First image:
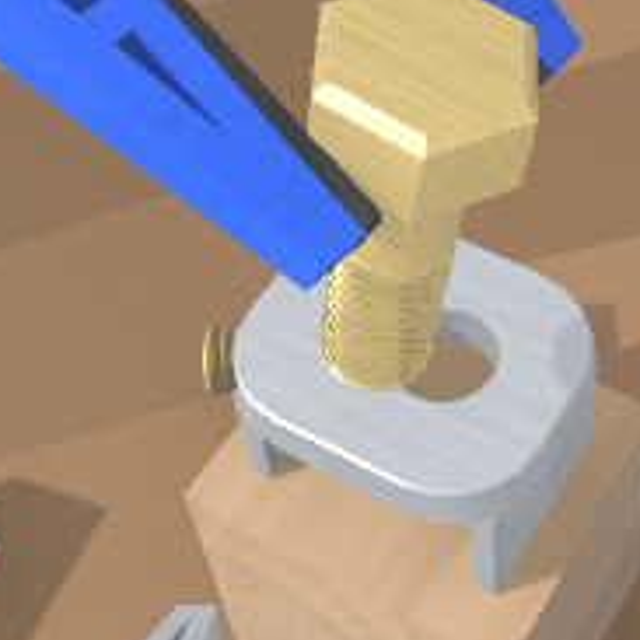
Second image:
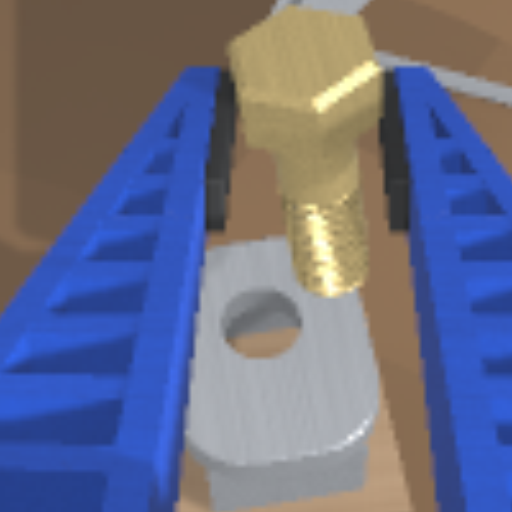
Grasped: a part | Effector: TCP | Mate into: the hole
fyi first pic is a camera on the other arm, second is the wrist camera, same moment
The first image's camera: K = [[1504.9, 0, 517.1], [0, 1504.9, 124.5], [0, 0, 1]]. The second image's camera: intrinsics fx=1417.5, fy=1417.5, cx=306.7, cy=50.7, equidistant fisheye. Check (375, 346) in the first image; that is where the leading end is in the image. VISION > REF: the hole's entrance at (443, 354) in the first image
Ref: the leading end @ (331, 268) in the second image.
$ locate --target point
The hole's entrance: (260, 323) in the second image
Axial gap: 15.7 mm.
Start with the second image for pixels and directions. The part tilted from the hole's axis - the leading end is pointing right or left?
Right
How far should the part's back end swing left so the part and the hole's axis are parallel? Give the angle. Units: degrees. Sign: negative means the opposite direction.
-6
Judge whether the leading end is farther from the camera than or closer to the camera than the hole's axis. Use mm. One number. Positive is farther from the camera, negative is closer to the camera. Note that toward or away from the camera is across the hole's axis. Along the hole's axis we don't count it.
1.2
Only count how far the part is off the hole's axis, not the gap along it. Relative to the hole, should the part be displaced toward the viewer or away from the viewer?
Toward the viewer
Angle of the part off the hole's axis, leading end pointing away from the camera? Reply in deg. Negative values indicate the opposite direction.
-9
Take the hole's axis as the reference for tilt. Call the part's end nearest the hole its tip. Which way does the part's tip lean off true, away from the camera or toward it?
Toward
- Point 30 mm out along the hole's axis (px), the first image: (429, 189)
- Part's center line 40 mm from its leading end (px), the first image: (421, 95)
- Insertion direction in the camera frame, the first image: [0.01, 0.68, 0.74]
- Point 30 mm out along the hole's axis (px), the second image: (255, 227)
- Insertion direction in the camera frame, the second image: [0.00, 0.62, 0.78]
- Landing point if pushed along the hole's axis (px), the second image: (330, 315)
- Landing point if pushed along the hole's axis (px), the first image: (386, 425)
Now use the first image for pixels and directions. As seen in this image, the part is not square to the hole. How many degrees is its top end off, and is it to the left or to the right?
10 degrees, to the right
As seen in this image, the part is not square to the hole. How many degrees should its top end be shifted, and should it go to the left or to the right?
10 degrees, to the left
